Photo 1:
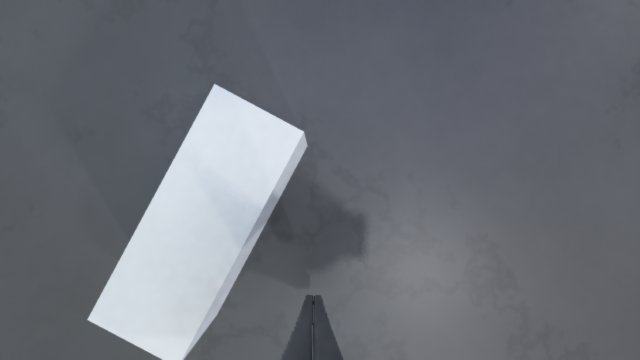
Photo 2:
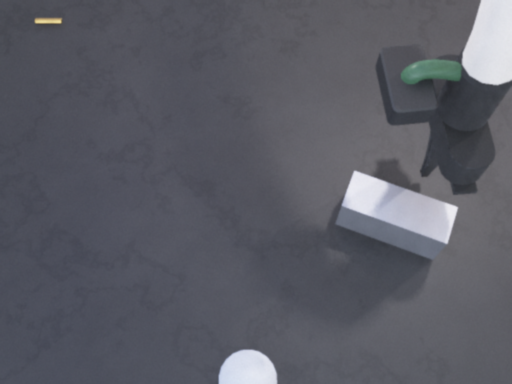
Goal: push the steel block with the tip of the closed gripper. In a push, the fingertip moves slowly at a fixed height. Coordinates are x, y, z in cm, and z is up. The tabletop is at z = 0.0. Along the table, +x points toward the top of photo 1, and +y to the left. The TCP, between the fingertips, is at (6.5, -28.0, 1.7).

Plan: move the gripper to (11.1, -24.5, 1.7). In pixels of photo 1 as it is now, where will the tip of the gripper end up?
(240, 208)

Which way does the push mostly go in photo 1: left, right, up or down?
up

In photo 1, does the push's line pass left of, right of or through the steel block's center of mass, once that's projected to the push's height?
Right of it

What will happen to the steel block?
It slides, and turns counterclockwise by about 20° (seen from above).
